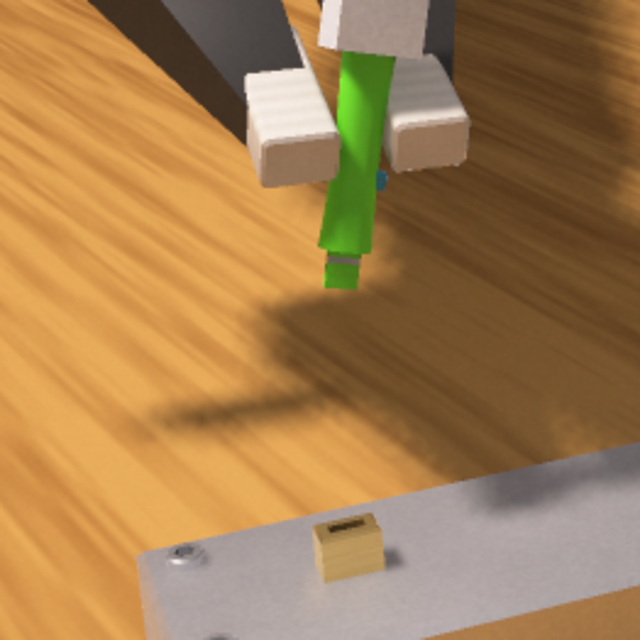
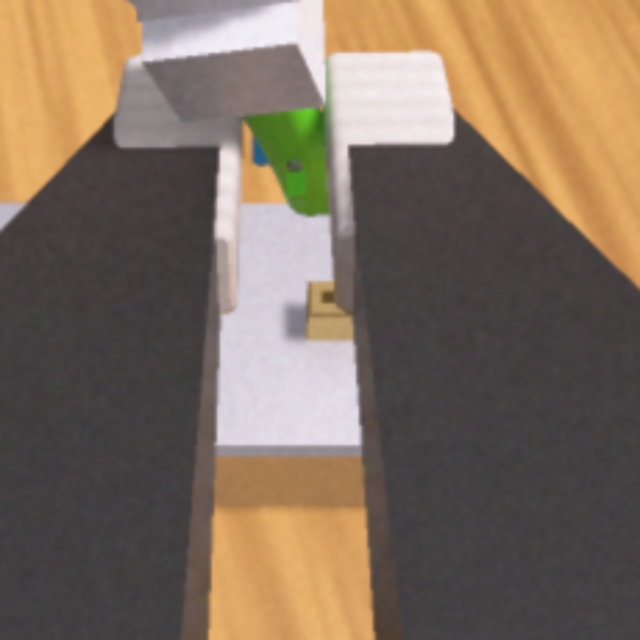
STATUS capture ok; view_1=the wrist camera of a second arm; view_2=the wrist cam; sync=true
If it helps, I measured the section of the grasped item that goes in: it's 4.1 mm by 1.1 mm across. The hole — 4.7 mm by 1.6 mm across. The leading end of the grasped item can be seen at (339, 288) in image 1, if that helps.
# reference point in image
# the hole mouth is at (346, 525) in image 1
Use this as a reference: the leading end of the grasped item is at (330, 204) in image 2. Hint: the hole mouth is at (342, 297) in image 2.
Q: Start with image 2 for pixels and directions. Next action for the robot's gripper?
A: Tilt the grasped item's tail end 13° right and 13° away from the camera, pivoting on its tip. Move the grasped item 2 mm right and 7 mm away from the camera. Then push it straight in.

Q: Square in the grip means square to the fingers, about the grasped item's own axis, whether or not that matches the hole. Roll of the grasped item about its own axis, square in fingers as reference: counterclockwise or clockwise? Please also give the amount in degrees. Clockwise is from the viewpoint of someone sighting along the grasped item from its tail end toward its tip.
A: 0°
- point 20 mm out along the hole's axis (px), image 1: (333, 379)
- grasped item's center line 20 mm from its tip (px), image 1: (359, 126)
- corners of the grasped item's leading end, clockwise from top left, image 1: (322, 286), (354, 288), (356, 290), (324, 287)
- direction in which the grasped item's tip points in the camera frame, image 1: [-0.13, 0.99, 0.04]
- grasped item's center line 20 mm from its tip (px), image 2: (281, 109)
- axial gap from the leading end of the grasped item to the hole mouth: 29 mm
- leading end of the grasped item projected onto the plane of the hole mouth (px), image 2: (315, 353)
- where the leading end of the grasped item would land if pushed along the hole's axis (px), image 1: (357, 494)

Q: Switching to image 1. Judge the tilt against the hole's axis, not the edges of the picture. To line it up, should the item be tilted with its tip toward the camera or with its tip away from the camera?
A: Tilt it 14° with its tip away from the camera.

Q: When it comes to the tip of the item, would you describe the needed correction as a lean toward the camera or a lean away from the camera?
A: Away

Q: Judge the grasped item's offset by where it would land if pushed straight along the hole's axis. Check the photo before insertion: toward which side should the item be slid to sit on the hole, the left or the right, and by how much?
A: The left, 2 mm
